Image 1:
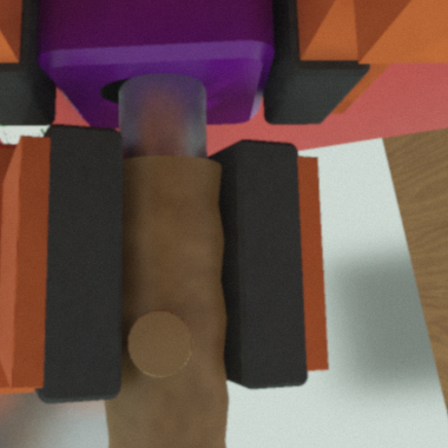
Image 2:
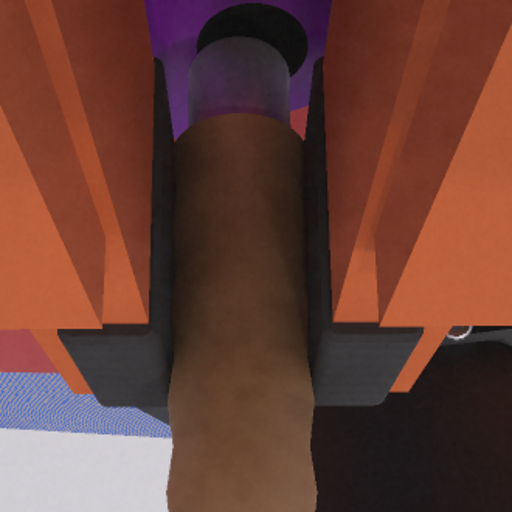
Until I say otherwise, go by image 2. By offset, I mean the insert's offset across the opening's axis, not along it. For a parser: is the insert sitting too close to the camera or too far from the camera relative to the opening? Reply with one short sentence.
It is too far from the camera.
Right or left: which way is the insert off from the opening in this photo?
It's off to the left.
